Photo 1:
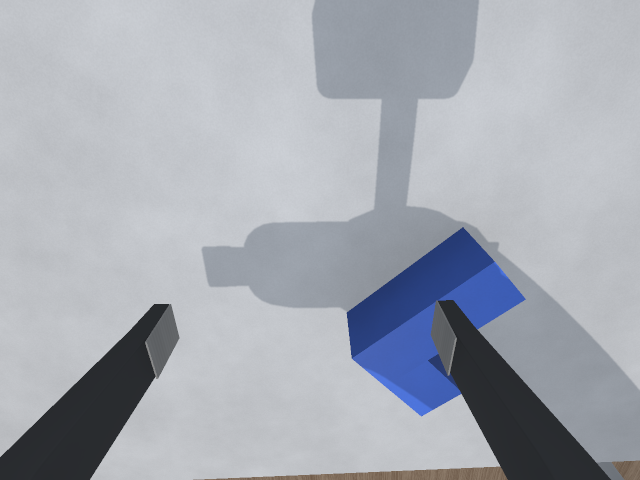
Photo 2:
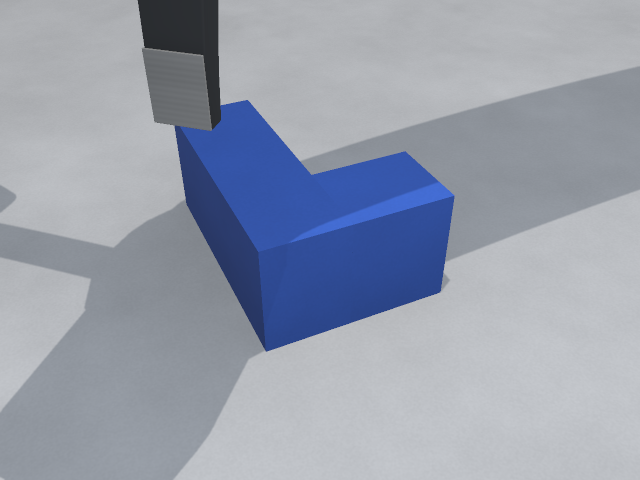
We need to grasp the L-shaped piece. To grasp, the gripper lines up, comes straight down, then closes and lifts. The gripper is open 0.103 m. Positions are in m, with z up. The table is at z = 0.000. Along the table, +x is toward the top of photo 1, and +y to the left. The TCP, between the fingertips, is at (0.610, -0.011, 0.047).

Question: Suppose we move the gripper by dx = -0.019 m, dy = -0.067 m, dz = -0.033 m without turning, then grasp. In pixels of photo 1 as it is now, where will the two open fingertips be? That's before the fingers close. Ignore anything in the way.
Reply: (337, 308) and (539, 305)

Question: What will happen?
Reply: It's held firmly, and lifts cleanly.

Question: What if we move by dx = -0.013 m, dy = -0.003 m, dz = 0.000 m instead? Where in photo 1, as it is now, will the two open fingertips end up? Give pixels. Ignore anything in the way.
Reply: (187, 345) and (434, 342)

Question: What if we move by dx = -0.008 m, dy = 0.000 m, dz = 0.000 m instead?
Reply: (179, 337) and (430, 334)

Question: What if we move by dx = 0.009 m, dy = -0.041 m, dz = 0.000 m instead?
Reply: (277, 303) and (542, 300)

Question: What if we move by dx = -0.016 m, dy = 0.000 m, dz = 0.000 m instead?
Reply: (182, 352) and (427, 348)
